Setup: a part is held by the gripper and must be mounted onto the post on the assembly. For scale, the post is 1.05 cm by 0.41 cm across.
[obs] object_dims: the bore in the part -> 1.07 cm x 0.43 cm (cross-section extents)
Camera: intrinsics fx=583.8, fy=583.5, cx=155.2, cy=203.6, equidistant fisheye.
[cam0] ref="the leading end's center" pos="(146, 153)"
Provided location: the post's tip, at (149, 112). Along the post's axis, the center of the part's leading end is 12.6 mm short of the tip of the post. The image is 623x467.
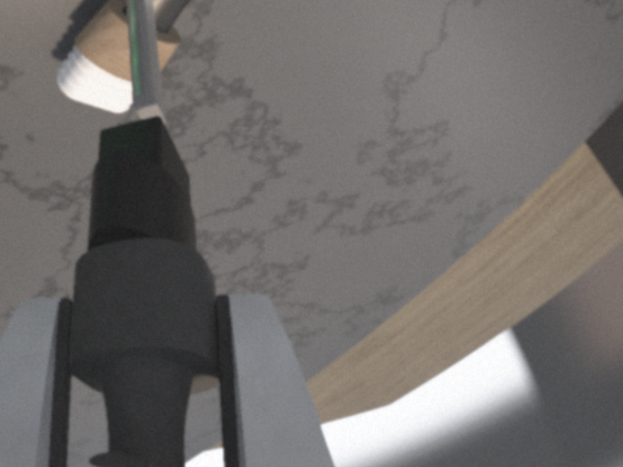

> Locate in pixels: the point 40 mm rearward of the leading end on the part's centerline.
(146, 389)
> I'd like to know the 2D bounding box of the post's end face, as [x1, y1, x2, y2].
[132, 93, 165, 129]
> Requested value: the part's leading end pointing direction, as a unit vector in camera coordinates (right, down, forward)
[-0.01, -0.81, 0.58]
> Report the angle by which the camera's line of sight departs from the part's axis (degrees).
50°
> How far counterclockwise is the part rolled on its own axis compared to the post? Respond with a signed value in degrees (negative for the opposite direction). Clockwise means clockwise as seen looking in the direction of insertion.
1
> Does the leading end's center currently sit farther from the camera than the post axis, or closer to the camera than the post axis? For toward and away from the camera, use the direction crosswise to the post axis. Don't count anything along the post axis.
closer
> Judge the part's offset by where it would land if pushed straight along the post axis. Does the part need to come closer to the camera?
No.
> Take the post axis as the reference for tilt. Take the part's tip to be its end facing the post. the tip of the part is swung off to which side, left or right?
right
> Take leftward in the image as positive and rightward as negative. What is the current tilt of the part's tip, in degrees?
-3°
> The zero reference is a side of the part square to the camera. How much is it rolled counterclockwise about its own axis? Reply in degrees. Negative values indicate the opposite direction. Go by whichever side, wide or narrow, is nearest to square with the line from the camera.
20
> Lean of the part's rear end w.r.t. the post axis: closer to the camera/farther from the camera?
closer
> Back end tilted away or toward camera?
toward
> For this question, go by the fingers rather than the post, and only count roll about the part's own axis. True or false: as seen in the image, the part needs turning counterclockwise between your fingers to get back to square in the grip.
False
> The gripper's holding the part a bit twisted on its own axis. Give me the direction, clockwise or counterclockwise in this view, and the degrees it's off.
Counterclockwise, 17°
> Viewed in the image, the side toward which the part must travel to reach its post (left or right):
Right
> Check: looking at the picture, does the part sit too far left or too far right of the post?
Too far left
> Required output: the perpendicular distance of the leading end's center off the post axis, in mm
4 mm
